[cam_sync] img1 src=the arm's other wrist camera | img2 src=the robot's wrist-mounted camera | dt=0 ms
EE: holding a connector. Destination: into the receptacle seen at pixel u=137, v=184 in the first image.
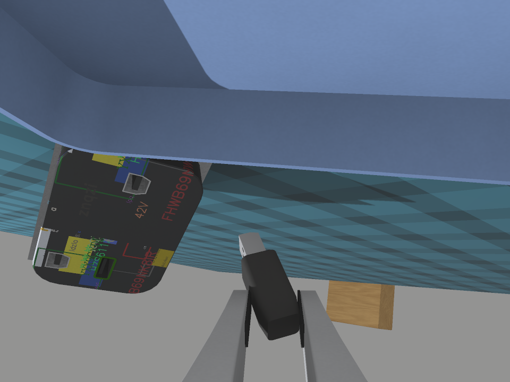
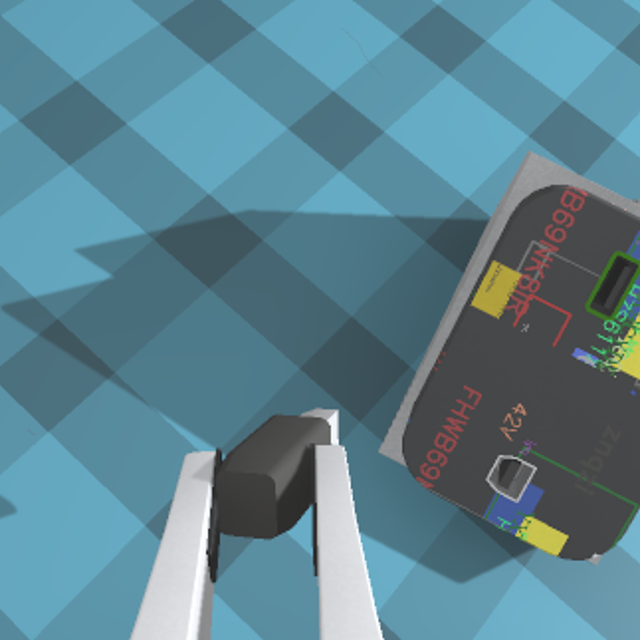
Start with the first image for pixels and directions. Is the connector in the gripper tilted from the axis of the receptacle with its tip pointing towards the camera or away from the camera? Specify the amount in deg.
0 deg

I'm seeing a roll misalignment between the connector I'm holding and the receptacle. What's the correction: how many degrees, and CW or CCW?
27° CW

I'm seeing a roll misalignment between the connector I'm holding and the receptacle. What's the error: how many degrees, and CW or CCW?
27° CCW

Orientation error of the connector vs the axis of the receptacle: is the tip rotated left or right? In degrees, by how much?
Left, 7 deg

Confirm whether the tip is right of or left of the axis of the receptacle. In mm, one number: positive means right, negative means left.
+38

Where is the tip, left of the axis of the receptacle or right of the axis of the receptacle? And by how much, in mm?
Right, 38 mm

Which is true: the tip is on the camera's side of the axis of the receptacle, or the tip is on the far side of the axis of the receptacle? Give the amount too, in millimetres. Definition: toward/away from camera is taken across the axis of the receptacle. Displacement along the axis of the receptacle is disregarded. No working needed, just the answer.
Far side, 15 mm
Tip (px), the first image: [248, 239]
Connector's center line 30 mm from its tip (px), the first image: [275, 306]
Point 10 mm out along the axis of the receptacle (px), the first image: [136, 202]
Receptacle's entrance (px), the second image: [509, 476]
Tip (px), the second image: [320, 427]
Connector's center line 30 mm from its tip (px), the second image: [264, 485]
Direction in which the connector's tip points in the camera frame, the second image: [0.25, -0.14, 0.96]
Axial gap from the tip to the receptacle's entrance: 20 mm
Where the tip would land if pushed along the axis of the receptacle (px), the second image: [338, 399]
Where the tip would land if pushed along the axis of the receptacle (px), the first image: [240, 204]
